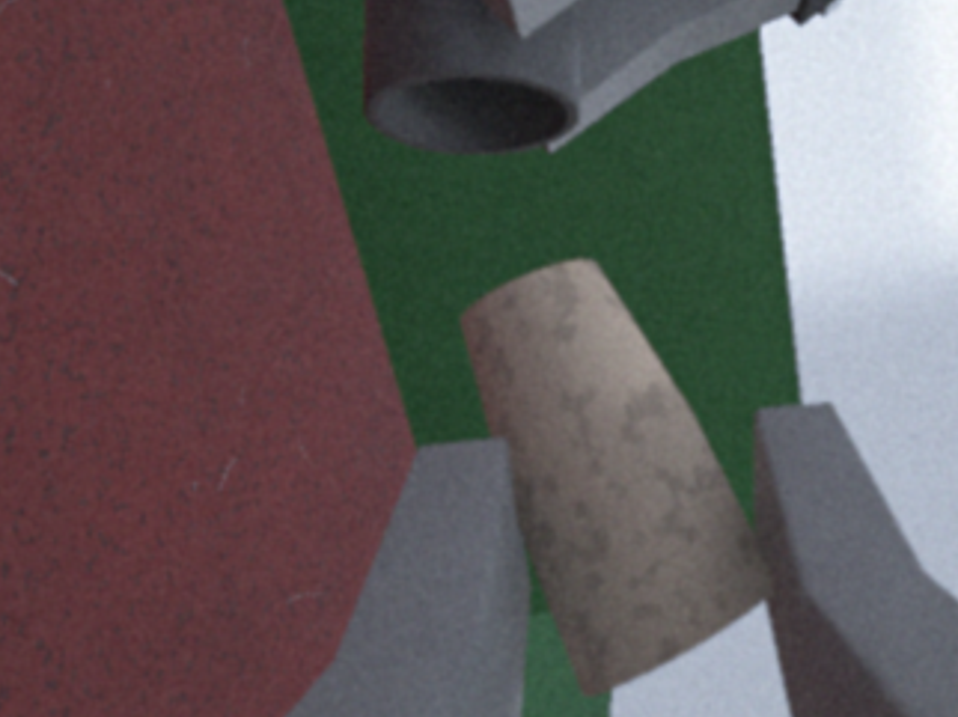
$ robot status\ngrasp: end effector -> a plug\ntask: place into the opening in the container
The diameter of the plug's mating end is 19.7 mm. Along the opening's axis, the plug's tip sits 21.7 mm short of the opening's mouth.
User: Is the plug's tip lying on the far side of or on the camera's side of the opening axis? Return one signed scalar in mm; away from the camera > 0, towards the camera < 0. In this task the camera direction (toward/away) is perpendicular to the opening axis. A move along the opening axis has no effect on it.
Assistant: -3.4

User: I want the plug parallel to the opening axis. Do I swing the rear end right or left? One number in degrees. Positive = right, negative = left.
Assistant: -20

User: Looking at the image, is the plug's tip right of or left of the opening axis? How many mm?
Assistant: 5.0 mm right

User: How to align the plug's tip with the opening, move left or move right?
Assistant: Left
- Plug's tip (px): (530, 293)
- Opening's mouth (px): (476, 118)
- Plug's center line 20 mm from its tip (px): (609, 468)
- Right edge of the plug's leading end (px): (596, 267)
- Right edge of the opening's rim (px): (568, 118)
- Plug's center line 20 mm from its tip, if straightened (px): (539, 490)
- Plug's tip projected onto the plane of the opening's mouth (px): (522, 105)
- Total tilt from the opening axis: 20°
